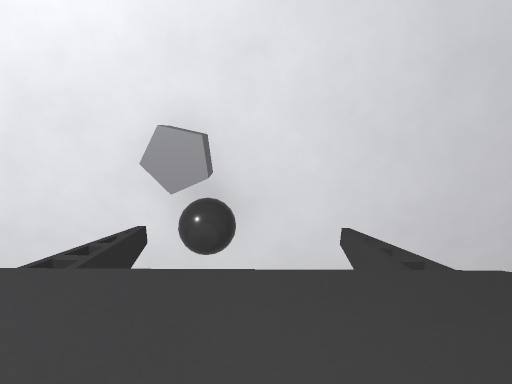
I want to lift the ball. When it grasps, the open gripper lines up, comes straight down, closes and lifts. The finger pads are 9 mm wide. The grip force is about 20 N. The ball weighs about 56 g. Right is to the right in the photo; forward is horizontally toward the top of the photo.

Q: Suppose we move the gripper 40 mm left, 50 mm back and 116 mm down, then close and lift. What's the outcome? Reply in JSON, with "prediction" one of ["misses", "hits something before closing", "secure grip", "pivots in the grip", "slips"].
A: {"prediction": "secure grip"}

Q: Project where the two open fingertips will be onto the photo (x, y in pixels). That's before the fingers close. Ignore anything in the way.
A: (159, 231) and (254, 232)

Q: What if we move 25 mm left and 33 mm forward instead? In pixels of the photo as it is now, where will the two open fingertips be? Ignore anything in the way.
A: (78, 164) and (290, 167)

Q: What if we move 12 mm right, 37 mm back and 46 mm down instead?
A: (197, 255) and (329, 256)

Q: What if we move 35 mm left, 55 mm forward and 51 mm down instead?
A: (112, 116) and (263, 119)

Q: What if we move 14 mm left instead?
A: (116, 234) and (311, 236)
